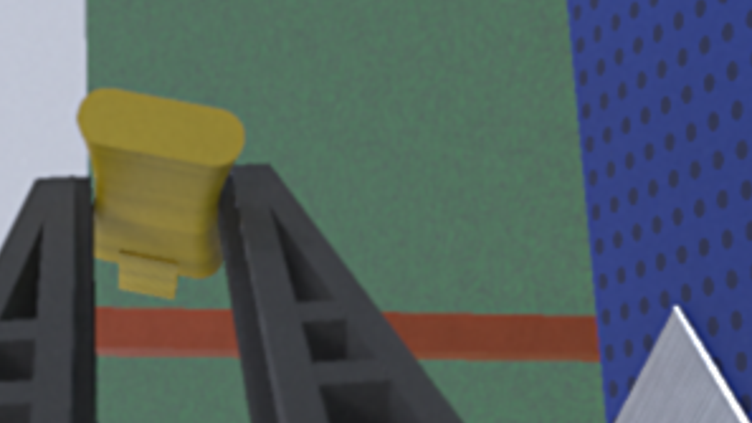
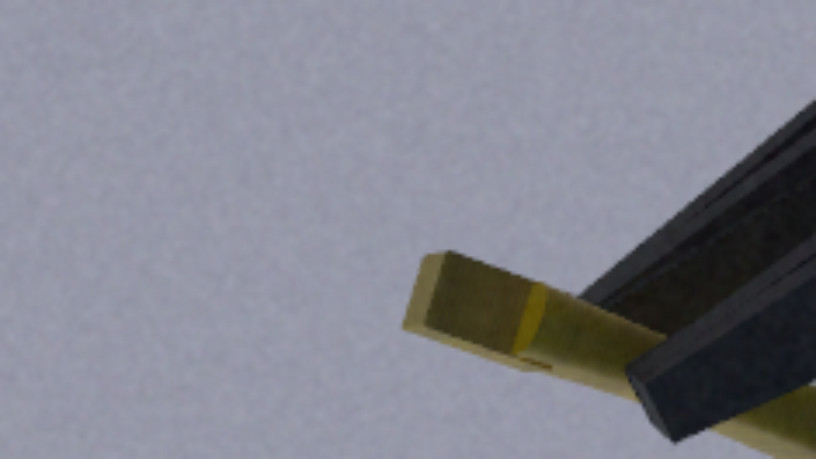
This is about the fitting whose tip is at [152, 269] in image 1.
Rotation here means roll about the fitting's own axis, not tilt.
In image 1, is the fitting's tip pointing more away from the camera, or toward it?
Away
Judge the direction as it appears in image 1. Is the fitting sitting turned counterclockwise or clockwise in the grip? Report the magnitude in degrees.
15° clockwise
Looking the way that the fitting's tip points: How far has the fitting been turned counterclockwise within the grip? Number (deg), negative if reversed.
-15
